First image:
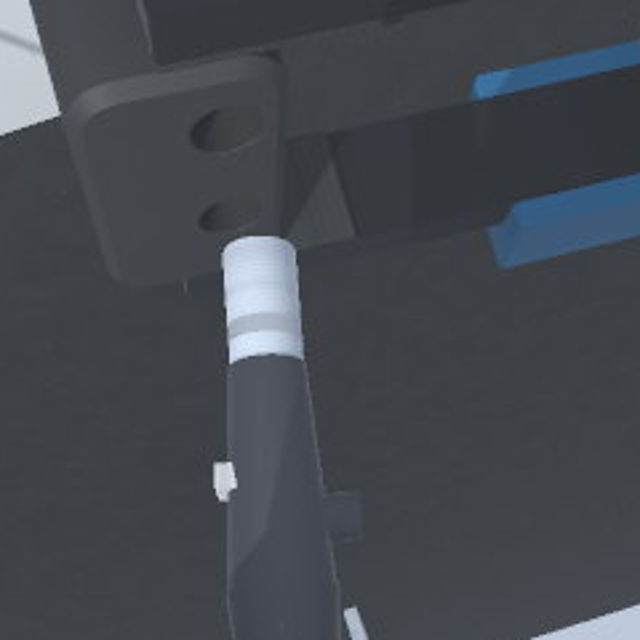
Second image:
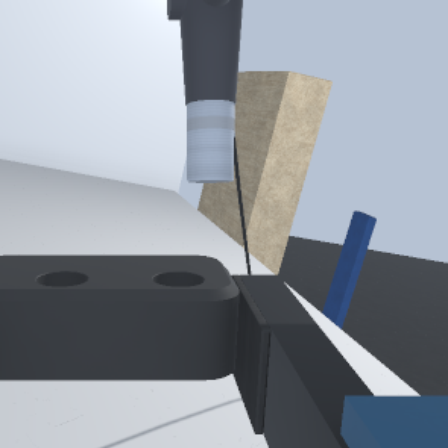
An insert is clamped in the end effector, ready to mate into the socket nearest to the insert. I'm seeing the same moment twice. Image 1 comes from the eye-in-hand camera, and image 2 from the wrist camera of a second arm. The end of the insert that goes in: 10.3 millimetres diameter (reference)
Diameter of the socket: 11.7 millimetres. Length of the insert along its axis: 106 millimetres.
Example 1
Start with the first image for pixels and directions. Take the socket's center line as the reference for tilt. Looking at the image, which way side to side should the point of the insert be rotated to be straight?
Left
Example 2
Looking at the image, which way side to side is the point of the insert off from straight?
Right
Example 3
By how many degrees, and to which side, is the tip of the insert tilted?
11.5° to the right
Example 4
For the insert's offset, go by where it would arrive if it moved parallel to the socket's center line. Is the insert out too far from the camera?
No
